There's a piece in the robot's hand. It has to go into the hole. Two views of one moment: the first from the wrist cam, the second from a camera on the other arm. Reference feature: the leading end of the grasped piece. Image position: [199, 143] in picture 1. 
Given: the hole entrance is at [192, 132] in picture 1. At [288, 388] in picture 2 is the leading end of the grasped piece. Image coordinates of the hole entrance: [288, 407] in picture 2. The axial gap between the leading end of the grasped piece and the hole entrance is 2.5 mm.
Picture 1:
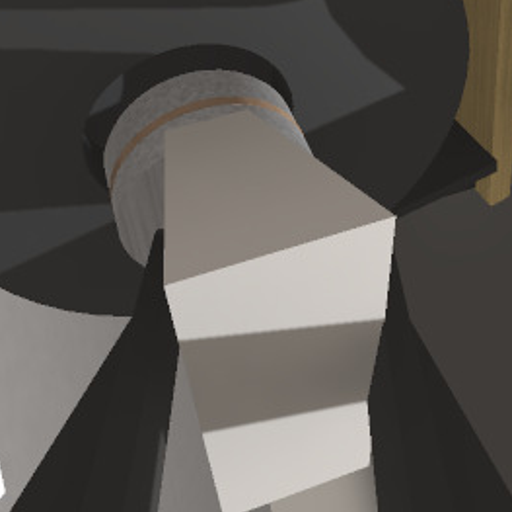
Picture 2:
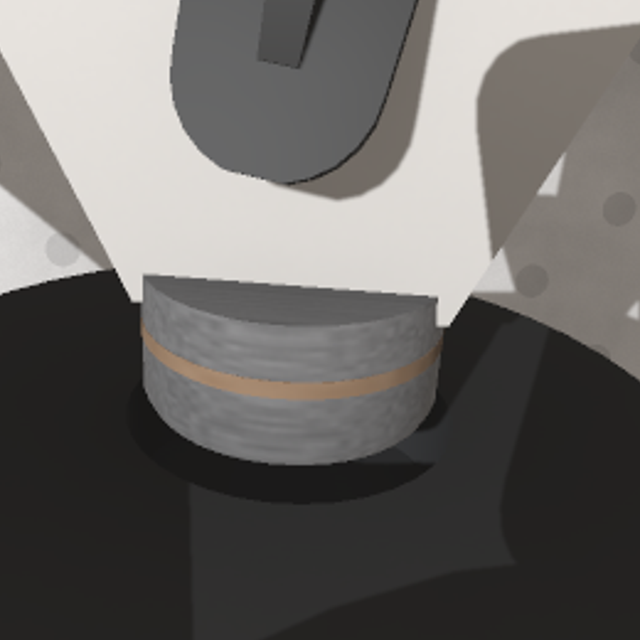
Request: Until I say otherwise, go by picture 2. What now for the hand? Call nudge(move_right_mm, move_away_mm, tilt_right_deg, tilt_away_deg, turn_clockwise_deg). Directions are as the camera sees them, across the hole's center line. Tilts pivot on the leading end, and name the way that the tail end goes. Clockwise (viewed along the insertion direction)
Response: nudge(0.1, 0.5, 0, 0, 0)
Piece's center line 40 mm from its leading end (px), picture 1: [284, 376]
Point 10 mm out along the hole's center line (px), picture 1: [208, 178]
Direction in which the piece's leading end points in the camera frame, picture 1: [-0.32, -0.64, 0.70]
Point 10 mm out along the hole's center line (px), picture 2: [292, 318]
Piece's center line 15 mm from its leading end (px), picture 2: [295, 248]
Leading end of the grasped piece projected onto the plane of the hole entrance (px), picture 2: [287, 409]
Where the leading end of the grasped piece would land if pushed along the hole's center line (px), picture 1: [195, 132]
